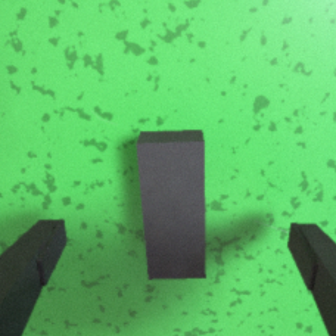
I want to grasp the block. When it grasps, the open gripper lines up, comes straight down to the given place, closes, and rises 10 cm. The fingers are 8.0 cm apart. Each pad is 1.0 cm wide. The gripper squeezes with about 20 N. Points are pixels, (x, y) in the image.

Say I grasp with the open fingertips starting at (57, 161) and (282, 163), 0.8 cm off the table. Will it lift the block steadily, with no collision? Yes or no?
Yes
